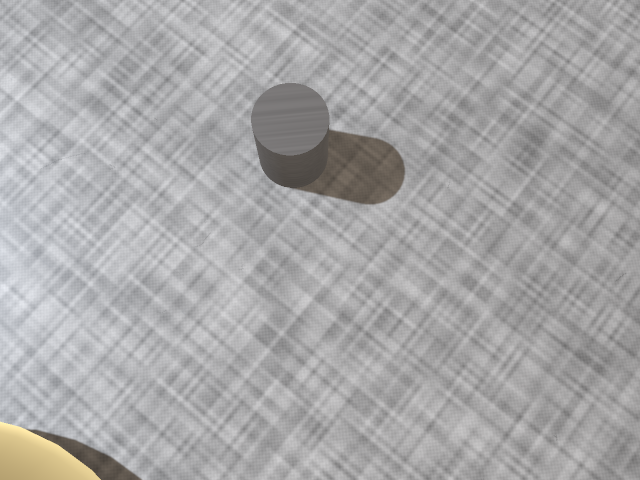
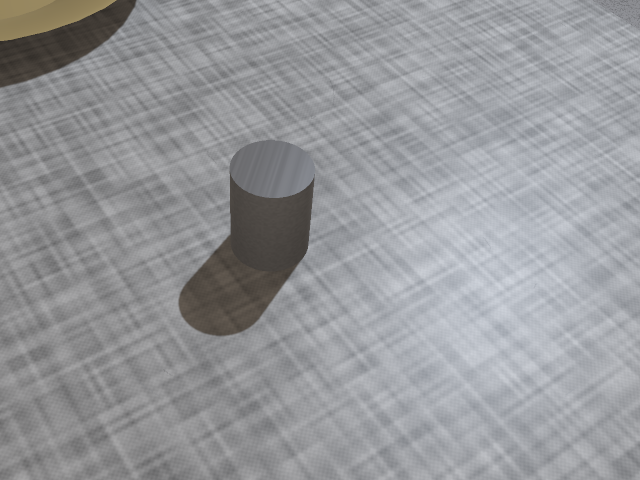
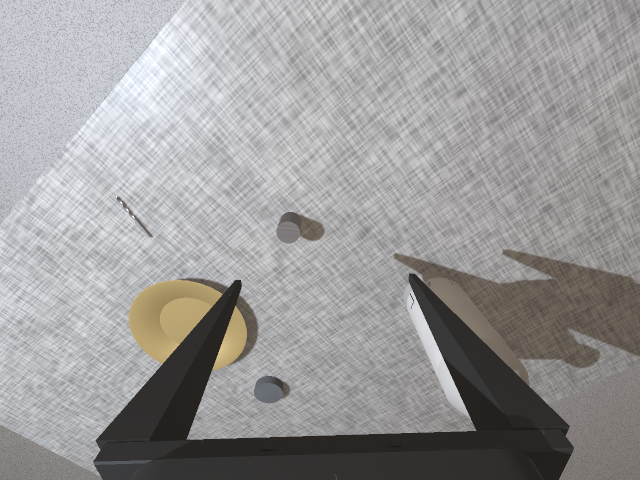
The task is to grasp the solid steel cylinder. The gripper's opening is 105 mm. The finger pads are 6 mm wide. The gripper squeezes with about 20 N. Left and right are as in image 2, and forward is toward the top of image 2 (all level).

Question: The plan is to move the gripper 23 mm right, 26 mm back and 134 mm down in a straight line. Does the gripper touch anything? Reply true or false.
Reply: false
